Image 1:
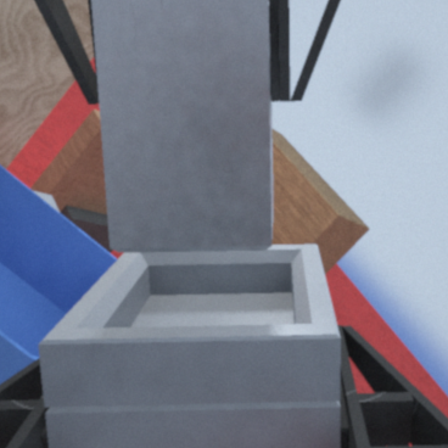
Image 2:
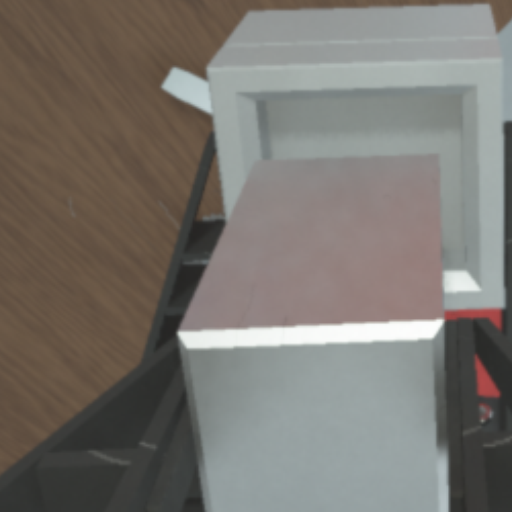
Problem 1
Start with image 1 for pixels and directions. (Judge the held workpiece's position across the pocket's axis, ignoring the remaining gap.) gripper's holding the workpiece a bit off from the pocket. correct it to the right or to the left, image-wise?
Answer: to the right
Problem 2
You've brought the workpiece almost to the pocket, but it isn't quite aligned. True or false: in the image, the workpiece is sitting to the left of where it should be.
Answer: True
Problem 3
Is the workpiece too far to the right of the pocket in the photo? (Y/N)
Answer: N
